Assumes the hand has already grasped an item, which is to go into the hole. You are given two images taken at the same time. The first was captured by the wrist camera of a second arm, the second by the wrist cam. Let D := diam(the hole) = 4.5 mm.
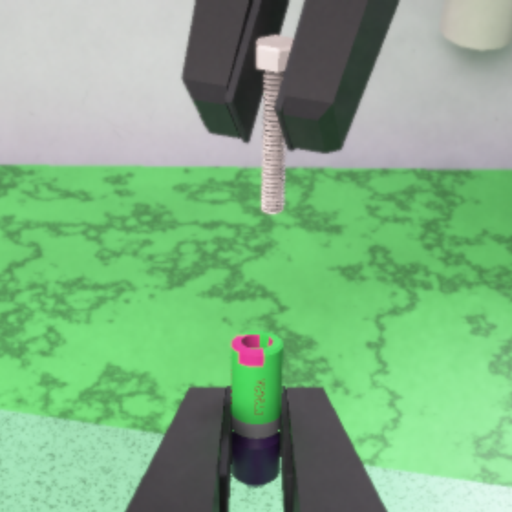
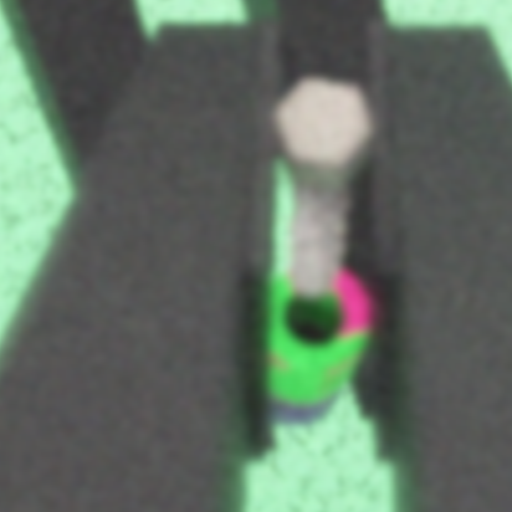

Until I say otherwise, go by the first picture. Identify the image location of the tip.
(272, 209)

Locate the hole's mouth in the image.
(257, 341)

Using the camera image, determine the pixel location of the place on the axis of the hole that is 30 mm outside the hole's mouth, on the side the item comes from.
(260, 119)

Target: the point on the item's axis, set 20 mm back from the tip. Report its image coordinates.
(276, 48)

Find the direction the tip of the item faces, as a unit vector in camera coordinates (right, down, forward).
[-0.01, 0.75, 0.66]

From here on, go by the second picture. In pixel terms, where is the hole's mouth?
(314, 316)

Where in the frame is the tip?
(313, 271)

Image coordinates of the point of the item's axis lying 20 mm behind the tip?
(322, 130)

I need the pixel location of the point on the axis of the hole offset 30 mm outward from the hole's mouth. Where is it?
(352, 199)

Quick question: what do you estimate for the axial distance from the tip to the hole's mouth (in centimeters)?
1.86 cm

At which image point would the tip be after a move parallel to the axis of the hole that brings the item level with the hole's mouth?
(293, 336)

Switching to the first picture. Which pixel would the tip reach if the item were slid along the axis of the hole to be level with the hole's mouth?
(269, 338)

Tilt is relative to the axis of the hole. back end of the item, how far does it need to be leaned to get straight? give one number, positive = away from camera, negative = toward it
+8.3°

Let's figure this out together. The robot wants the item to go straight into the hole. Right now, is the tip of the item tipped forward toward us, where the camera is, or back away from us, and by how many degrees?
Back away from us, 8.3 degrees.

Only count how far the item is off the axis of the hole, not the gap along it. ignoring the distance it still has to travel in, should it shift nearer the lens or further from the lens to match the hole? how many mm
nearer the lens, 0.9 mm

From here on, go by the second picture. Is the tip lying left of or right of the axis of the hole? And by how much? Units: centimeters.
left, 0.14 cm

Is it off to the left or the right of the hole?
left
